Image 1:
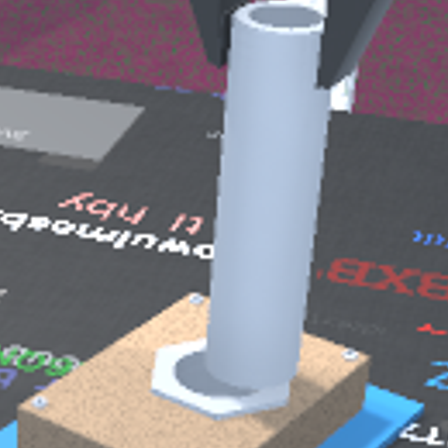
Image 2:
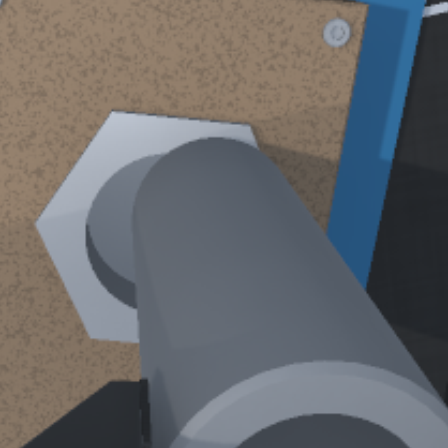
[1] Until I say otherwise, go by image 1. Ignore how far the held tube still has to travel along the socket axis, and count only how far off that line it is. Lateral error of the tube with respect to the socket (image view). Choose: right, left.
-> Right
